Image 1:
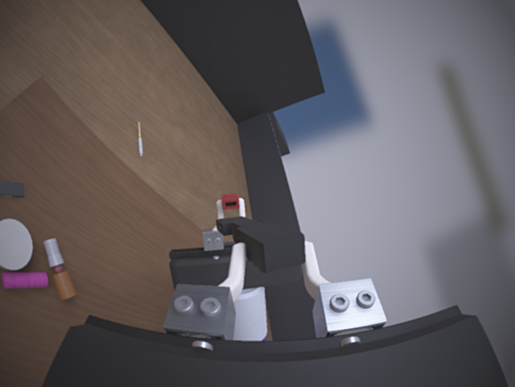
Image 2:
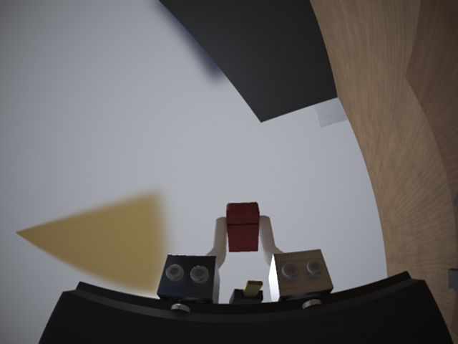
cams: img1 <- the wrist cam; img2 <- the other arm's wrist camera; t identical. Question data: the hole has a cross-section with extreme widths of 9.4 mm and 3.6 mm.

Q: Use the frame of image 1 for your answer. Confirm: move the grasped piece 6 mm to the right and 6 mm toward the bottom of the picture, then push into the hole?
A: No. That move goes the wrong way. Tilt the grasped piece's tail end 11° to the left and 9° toward the bottom of the picture, pivoting on its tip. Shift the grasped piece 6 mm to the right and 6 mm toward the top of the picture. Then slide it straight in.

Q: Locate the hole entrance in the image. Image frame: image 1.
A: (230, 204)

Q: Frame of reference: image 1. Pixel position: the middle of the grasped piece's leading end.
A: (224, 219)

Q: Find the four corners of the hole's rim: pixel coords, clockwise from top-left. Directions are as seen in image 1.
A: (224, 202), (236, 201), (236, 205), (225, 206)

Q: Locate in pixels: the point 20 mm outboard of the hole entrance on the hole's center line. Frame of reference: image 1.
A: (232, 210)

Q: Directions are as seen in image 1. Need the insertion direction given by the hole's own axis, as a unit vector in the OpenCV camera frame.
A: [-0.14, -0.18, 0.97]

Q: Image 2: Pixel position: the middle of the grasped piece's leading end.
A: (255, 282)

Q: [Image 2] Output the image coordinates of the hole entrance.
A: (243, 246)

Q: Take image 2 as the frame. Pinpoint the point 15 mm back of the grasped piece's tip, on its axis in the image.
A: (249, 293)

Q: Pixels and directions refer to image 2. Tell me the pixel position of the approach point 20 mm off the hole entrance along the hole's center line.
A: (243, 271)

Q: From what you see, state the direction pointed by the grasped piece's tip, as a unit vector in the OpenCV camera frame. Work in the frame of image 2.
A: [0.14, -0.85, -0.51]

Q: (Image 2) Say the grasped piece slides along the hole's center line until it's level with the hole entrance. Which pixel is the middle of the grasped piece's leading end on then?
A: (257, 254)

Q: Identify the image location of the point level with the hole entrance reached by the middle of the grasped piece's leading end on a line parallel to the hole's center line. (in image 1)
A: (223, 211)

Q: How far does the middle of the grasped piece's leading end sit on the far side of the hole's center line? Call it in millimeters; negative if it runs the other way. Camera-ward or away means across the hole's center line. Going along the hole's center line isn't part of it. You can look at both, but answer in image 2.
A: -5
